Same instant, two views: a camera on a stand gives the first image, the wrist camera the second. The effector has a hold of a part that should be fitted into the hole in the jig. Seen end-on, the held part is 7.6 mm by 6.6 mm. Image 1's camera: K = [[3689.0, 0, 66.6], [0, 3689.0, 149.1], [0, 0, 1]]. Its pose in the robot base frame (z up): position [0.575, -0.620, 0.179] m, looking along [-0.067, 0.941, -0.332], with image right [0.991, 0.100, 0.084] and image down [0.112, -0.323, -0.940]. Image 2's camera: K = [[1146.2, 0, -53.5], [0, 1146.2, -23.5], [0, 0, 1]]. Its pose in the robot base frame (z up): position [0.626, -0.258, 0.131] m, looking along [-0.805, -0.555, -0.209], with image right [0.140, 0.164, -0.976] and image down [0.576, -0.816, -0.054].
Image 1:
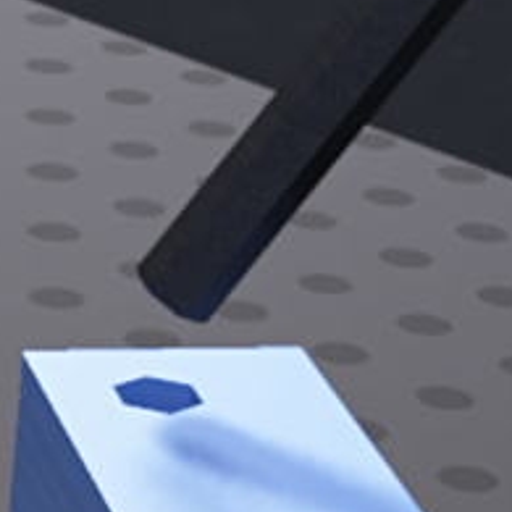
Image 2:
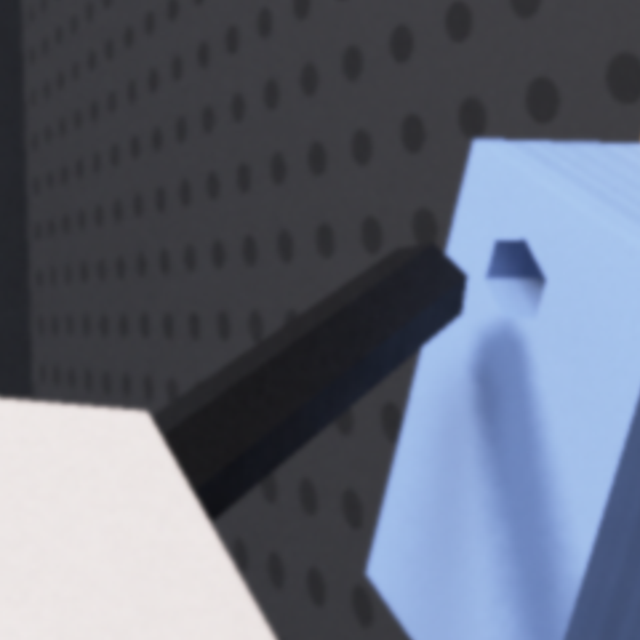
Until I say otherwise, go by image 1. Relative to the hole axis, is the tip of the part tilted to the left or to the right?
Left
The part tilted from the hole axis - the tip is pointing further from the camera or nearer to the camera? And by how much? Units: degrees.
Nearer, 7 degrees
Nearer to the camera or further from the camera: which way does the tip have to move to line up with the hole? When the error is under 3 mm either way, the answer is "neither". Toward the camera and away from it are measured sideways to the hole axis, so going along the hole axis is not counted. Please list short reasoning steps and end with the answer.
Image 1: tip at (167, 299), hole at (158, 394)
Image 2: tip at (431, 279), hole at (514, 279)
Let g be the gap along the axis, d the offset away from image 1's camera, and s the offset to the right in image 1
s ≈ 0.0 mm
In image 1 it looks 8.1 mm out along the axis: 0.92 g + 0.39 d = 8.1
In image 2 it looks 6.8 mm out along the axis: 0.79 g - 0.45 d - 0.42 s = 6.8
Solving: g = 8.7 mm, d = 0.2 mm
So: neither
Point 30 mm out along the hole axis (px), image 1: (191, 60)
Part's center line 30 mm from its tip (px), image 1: (390, 22)
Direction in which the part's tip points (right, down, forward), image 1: [-0.61, 0.77, 0.20]
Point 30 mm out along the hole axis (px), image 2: (213, 279)
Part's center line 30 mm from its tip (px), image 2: (249, 415)
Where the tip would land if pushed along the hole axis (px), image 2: (515, 279)
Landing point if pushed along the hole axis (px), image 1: (158, 394)
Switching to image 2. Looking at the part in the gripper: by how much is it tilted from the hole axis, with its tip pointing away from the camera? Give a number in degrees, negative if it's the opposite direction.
27
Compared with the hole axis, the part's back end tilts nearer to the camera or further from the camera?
Nearer
